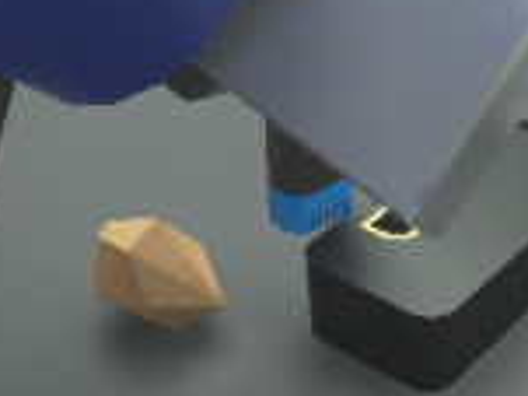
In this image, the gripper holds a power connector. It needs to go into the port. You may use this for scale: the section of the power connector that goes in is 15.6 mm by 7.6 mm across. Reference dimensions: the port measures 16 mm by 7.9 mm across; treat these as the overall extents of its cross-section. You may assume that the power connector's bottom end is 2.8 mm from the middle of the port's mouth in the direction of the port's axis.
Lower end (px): (316, 214)
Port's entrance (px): (410, 212)
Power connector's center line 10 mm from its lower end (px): (316, 168)
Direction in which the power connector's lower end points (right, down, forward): [-0.02, 0.70, 0.71]
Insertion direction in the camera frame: [0.05, 0.74, 0.67]
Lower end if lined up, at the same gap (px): (410, 199)
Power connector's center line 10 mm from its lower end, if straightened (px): (312, 166)
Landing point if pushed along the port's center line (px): (317, 227)
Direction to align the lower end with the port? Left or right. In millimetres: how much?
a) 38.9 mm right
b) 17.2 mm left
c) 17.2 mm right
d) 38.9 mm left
c
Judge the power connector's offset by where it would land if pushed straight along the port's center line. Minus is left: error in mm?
-17.2 mm
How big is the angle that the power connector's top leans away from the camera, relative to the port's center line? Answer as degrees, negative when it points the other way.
-3
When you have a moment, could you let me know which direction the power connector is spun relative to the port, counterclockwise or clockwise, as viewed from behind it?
Clockwise
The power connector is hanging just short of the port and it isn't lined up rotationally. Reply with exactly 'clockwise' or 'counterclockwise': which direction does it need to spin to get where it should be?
counterclockwise
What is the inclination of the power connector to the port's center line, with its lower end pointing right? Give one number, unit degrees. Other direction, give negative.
-4
